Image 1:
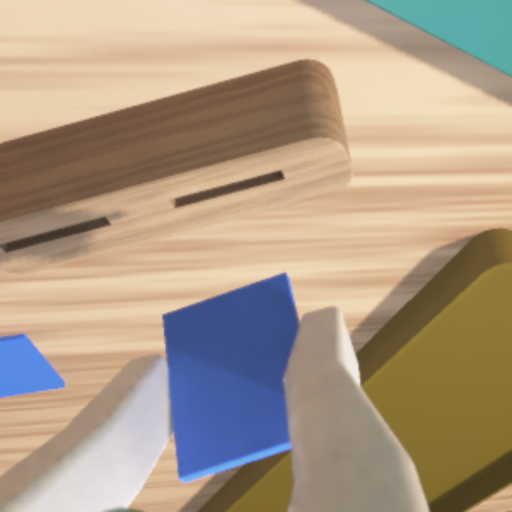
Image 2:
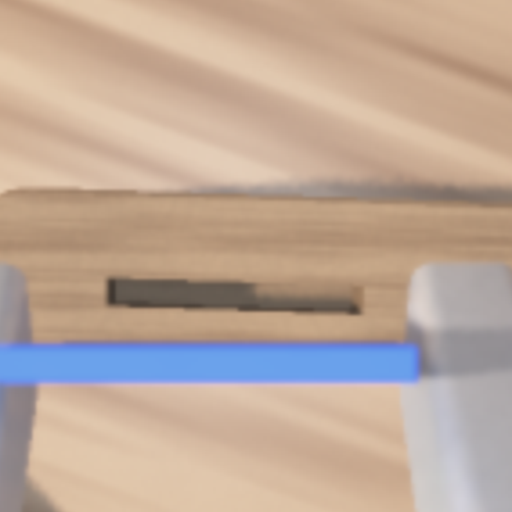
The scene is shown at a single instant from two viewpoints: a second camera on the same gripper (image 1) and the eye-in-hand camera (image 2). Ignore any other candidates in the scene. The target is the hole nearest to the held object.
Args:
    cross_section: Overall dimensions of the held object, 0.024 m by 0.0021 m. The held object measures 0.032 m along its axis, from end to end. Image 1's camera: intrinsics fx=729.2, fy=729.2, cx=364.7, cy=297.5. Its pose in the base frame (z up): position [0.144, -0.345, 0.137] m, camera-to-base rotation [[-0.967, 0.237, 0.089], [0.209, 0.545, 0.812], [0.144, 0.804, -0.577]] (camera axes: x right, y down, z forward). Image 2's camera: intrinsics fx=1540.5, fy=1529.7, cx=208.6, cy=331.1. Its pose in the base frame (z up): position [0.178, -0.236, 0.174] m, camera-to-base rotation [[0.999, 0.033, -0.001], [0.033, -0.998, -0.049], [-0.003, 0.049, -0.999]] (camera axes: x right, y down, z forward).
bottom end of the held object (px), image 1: [225, 295]
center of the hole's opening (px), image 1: [227, 189]
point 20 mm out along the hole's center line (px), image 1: [230, 263]
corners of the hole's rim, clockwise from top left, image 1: [168, 199], [281, 170], [285, 179], [174, 208]
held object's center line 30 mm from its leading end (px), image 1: [250, 447]
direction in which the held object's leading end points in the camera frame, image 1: [-0.23, -0.81, 0.54]
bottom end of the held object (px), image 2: [238, 355]
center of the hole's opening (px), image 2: [235, 296]
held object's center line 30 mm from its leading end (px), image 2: [204, 363]
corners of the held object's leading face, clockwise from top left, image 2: [82, 342], [396, 342], [396, 370], [82, 369]
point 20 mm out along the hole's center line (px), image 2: [238, 302]
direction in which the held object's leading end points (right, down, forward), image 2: [0.08, 0.00, 1.00]
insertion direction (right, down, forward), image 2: [0.00, -0.05, 1.00]
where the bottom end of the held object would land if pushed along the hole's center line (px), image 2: [233, 335]
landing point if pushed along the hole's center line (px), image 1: [220, 177]

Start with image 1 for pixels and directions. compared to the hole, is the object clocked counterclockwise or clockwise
counterclockwise

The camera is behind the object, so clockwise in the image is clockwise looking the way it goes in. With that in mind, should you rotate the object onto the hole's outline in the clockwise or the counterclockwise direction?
Rotate it in the clockwise direction.

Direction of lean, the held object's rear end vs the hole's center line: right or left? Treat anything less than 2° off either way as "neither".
right

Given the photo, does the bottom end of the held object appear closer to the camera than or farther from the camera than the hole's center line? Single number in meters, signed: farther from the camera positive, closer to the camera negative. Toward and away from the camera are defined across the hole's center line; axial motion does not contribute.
-0.0036

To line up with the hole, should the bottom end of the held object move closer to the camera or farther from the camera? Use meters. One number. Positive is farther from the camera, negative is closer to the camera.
+0.0036
